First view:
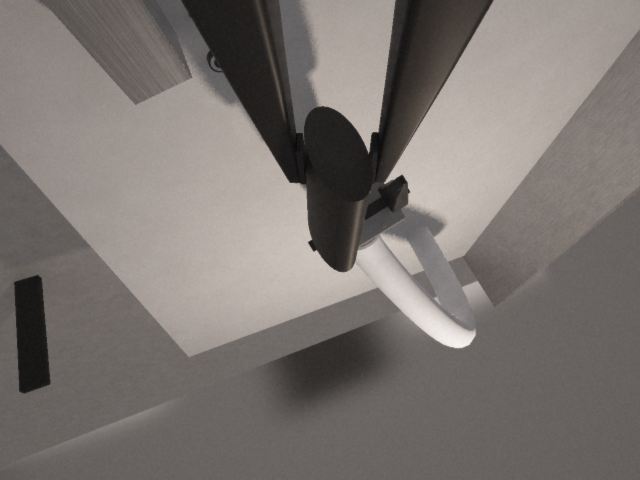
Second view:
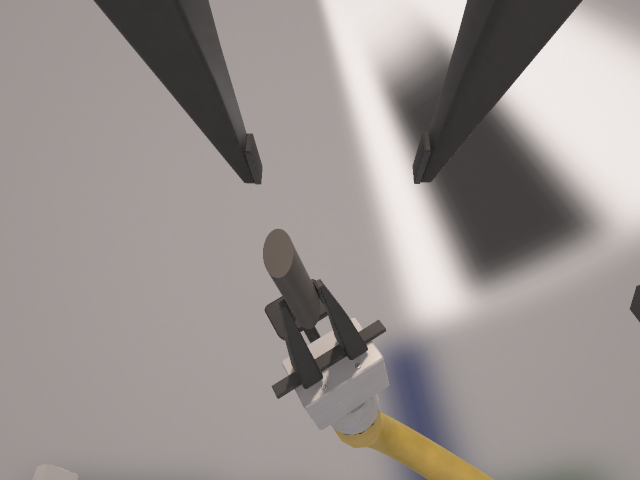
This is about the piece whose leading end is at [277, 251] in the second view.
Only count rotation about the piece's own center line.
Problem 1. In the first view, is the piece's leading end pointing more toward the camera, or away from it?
away
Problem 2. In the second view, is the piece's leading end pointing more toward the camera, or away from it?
toward
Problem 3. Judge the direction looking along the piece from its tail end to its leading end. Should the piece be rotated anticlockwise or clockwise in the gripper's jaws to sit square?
clockwise
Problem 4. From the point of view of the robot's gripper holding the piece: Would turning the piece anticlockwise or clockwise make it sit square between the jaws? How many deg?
19.3 degrees clockwise
